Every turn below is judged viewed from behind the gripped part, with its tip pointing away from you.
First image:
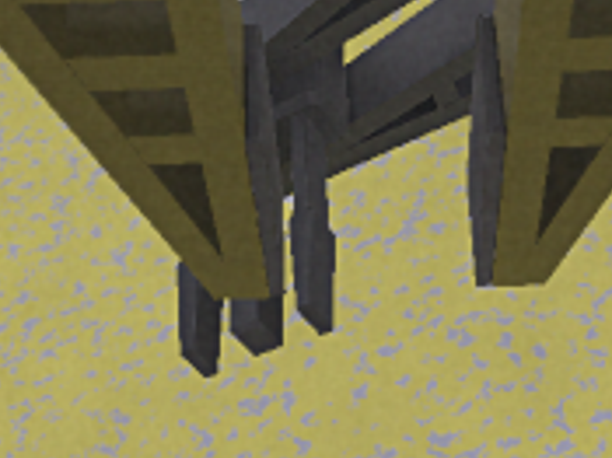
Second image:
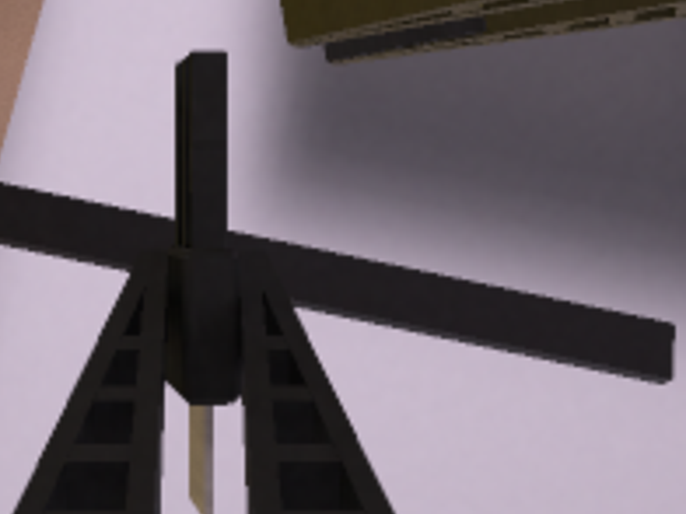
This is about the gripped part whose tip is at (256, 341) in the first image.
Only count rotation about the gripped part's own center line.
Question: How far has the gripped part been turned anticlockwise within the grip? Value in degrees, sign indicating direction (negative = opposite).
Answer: -9
